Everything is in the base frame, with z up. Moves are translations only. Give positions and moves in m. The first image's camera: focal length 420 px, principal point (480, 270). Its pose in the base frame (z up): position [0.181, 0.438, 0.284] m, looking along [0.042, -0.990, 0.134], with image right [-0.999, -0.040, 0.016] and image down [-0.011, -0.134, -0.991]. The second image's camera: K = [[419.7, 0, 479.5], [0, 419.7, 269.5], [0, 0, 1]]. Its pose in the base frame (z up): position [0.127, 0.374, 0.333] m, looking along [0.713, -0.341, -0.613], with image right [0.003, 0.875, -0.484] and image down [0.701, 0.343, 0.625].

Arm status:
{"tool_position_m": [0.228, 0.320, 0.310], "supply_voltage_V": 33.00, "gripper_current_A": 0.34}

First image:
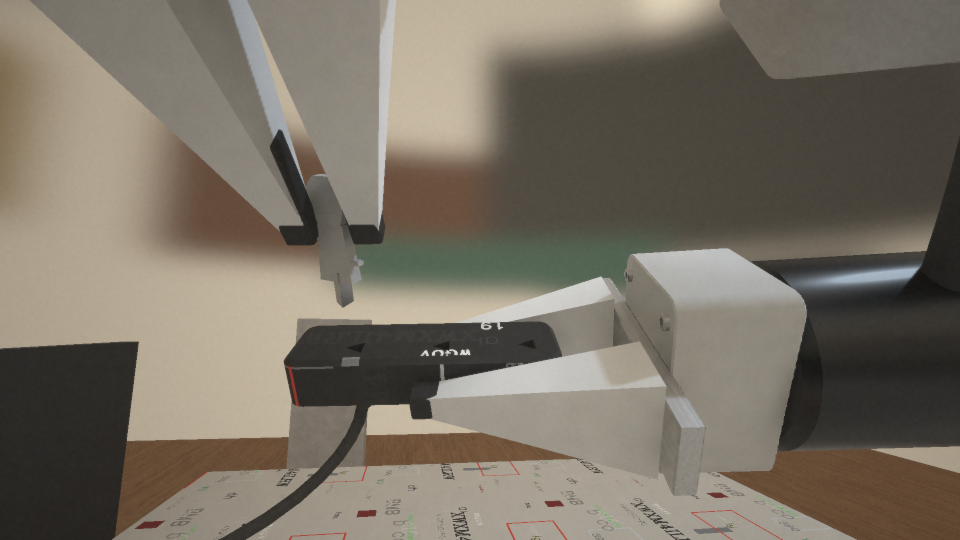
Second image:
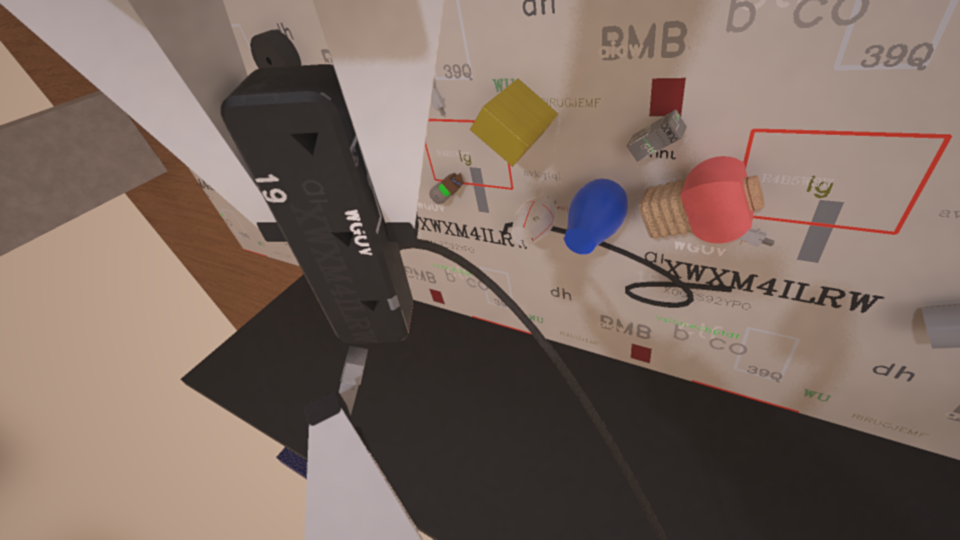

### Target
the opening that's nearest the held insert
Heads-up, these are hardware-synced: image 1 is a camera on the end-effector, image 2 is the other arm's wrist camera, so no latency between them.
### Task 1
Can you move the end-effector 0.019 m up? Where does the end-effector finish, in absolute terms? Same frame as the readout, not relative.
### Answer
[0.228, 0.320, 0.329]
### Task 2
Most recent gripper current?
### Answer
0.34 A
